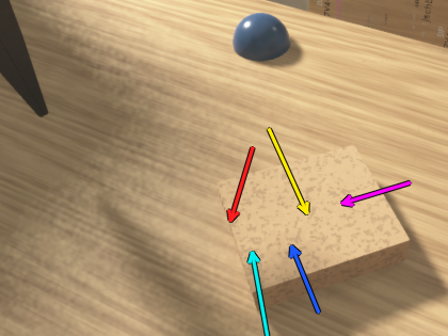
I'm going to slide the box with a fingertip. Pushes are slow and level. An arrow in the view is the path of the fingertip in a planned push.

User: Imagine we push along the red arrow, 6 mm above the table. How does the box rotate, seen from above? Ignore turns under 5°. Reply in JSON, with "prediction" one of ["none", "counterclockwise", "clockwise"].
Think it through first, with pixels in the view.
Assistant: The push goes from (252, 148) to (230, 220).
In the view, it goes mostly down.
The center of mass is at (309, 221).
The push's line passes left of the center of mass.
Pushing down, left of the center of mass, turns it counterclockwise.
Answer: {"prediction": "counterclockwise"}
